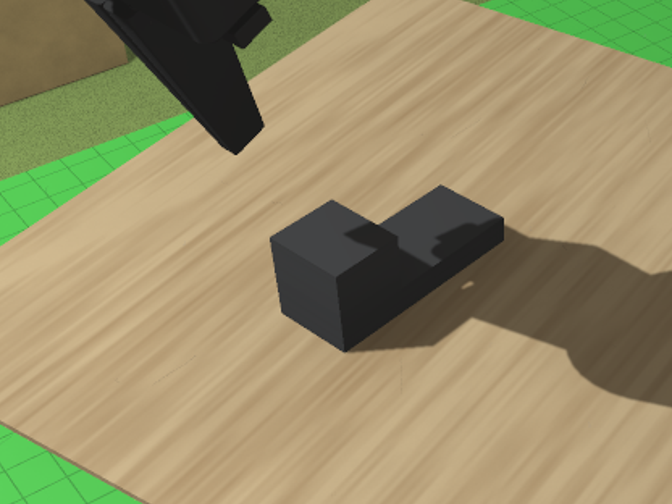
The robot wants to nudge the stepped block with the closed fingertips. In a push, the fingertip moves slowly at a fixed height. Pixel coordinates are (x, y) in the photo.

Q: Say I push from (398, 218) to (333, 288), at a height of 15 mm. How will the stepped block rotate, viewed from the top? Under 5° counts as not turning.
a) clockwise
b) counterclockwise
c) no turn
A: b
